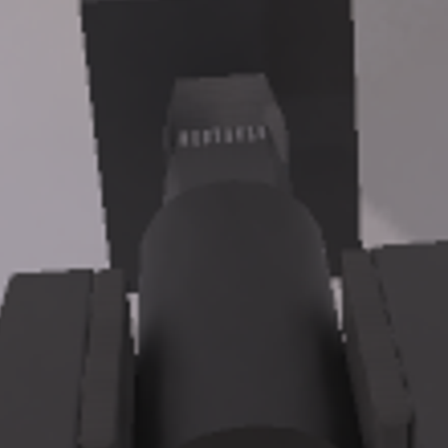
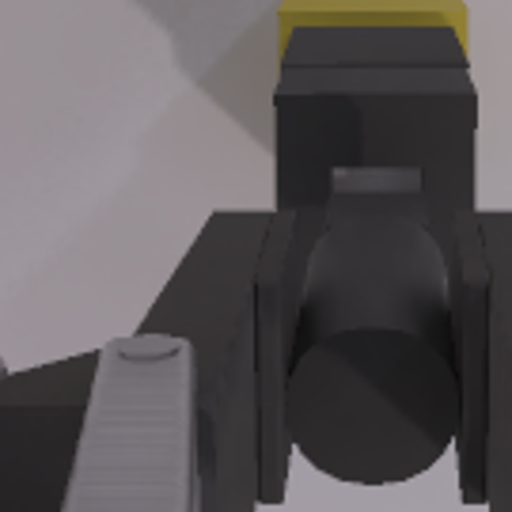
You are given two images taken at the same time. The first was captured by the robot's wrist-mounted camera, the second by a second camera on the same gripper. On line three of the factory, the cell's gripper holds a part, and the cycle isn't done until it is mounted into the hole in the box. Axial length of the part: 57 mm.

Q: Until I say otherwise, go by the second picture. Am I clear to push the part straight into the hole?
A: Yes. It's lined up and straight, so slide it straight in.
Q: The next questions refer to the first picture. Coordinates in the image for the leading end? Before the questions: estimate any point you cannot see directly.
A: (227, 189)
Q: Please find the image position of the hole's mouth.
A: (224, 139)
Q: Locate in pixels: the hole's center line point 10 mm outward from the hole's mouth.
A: (226, 175)
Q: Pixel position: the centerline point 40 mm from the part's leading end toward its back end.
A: (243, 395)
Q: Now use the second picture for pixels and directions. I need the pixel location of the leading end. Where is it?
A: (377, 241)
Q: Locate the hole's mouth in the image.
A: (377, 217)
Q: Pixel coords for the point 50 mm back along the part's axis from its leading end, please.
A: (373, 379)
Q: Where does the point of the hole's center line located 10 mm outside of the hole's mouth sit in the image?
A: (377, 236)
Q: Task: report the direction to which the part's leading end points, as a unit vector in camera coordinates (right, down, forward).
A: [0.00, -0.22, 0.98]
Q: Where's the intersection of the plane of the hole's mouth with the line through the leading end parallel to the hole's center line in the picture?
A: (377, 215)
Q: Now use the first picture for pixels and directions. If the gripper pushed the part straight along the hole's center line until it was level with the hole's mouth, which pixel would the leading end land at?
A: (225, 141)
